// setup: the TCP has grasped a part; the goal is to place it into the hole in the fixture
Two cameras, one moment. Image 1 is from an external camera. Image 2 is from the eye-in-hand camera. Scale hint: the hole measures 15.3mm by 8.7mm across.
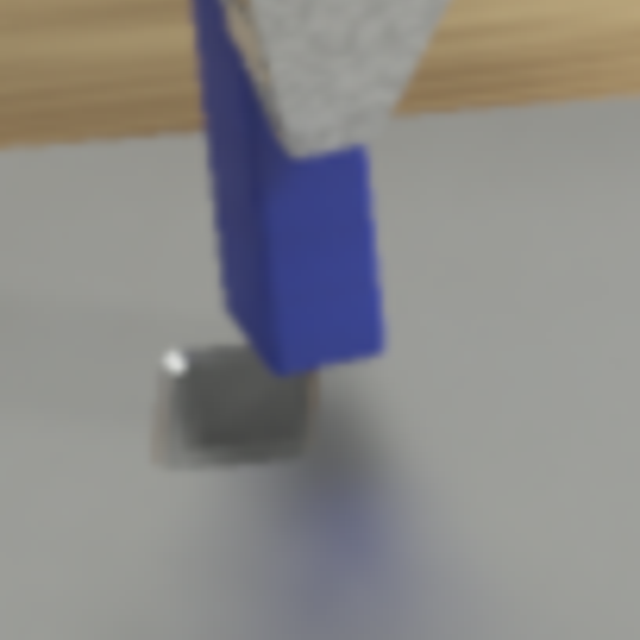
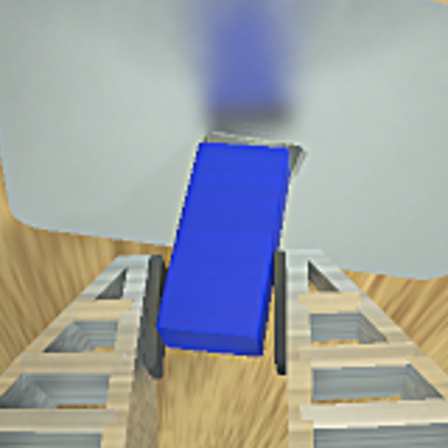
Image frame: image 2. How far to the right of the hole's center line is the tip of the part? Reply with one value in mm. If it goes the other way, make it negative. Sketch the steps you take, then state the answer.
Tip at (245, 158), hole at (251, 157)
Gap along the axis ≈ 3.7 mm
Pushed straight in, it lands at (246, 139)
Its miss has a component of 6.2 px to the left
Scale that way ≈ 6.24 px/mm
Offset = 6.2 / 6.24 = 1.0 mm
Final answer: -1.0
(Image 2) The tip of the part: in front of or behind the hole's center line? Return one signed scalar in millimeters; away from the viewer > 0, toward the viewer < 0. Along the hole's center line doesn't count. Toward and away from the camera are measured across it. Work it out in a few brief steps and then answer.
Image 2: tip at (245, 158), hole at (251, 157)
Image 1: tip at (304, 332), hole at (236, 403)
Let g be the gap along the axis, d the offset away from image 2's camera, and s the offset to the right in image 2
s ≈ -1.0 mm
In image 2 it looks 0.2 mm out along the axis: 0.81 g + 0.59 d = 0.2
In image 1 it looks 4.7 mm across the axis (right is positive): -1.0 d + 0.07 s = 4.7
Solving: g = 3.7 mm, d = -4.8 mm
Final answer: -4.8
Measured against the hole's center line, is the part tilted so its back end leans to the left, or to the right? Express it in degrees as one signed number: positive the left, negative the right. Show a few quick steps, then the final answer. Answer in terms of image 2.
Tip at (245, 158)
30 mm back along its center line: (210, 336)
If it were straight, that would be at (233, 340)
The difference has a component of 22.9 px to the left
At about 7.42 px/mm, that's 22.9 / 7.42 = 3.1 mm
Its back end leans asin(3.1 / 30) = 6° that way, so its tip points to the right
Final answer: +6
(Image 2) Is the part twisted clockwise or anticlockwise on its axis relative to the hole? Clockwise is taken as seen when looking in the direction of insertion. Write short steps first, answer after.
Across its tip, its midline runs from (201, 155) to (290, 161)
Matched to the hole, that would run from (201, 147) to (289, 169)
So it's rolled about 16° anticlockwise
Final answer: anticlockwise
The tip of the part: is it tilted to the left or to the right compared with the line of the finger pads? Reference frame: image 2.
right
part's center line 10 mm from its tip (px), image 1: (289, 185)
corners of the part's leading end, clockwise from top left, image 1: (220, 309), (334, 288), (391, 356), (273, 379)
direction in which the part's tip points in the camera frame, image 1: [0.03, 0.96, 0.28]
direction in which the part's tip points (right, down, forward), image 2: [0.09, -0.88, 0.47]
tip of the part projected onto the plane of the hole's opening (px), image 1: (310, 384)
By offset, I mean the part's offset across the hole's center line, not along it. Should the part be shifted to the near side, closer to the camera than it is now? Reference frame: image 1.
Yes
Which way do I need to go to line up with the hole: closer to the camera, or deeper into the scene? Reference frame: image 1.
Closer to the camera.
